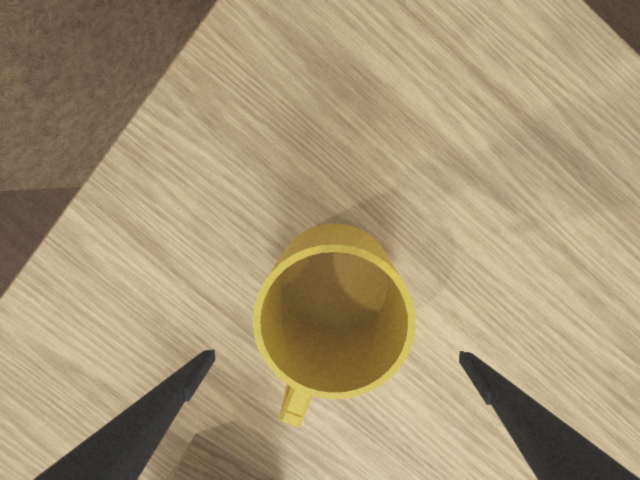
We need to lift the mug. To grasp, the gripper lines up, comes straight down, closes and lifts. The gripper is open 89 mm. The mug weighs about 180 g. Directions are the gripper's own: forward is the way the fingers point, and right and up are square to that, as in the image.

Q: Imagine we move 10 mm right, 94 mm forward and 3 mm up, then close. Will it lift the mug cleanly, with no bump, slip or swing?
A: No.

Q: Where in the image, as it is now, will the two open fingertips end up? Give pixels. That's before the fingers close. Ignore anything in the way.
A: [278, 278] and [428, 278]

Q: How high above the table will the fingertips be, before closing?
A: 23 mm
